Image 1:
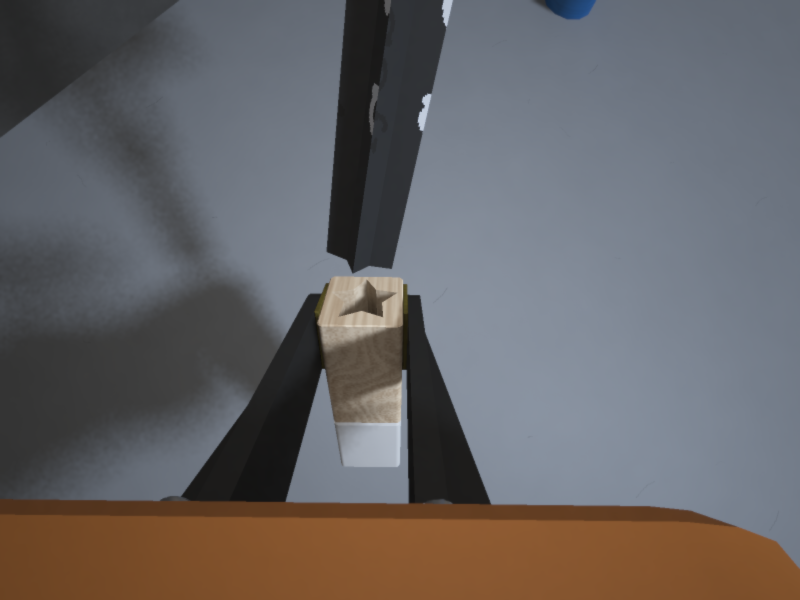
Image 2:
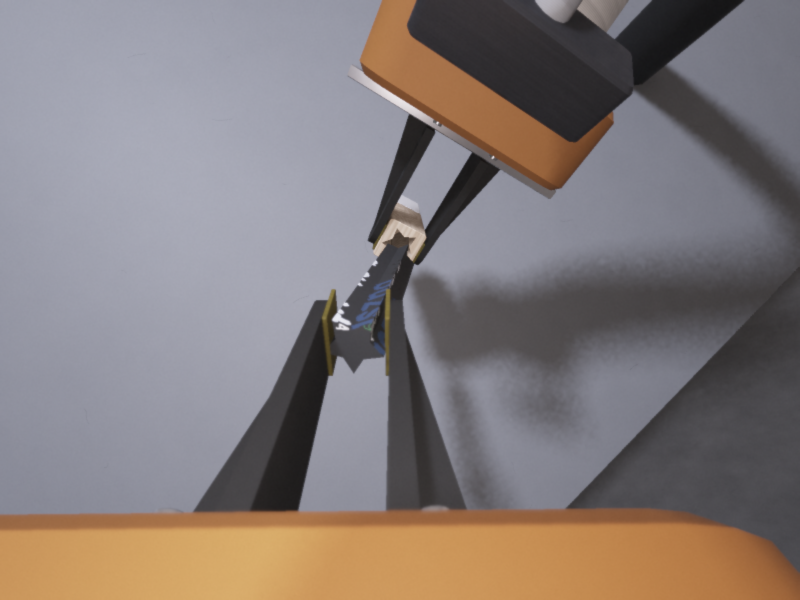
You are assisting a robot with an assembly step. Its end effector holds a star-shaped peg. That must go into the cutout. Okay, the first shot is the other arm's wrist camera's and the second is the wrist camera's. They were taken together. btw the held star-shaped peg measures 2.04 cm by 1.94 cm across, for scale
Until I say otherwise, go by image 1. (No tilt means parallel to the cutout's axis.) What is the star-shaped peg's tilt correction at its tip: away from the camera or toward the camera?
The tip needs 4° toward the camera.

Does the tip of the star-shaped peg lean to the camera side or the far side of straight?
It leans to the far side, by 4°.

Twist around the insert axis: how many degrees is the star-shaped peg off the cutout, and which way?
27°, counterclockwise

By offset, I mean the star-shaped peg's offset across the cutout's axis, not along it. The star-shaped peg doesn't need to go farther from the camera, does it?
No, it doesn't.

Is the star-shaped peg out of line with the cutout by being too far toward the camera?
No

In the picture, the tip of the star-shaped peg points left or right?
left
